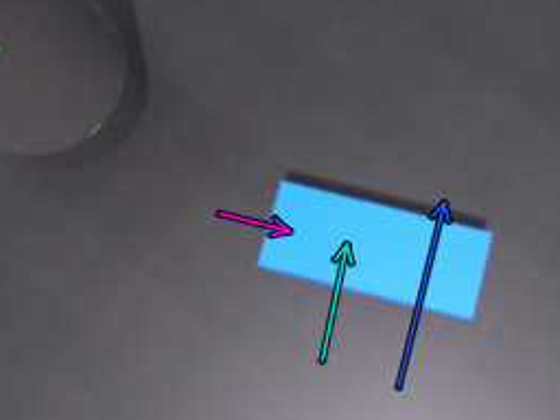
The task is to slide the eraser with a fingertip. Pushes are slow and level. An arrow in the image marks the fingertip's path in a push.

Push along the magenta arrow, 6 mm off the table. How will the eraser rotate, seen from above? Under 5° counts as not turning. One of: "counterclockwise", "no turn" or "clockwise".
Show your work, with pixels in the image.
The push goes from (218, 213) to (289, 231).
In the image, it goes mostly right.
The center of mass is at (376, 251).
The push's line passes through the center of mass.
Pushing right, through the center of mass, slides it with almost no turn.
Answer: no turn
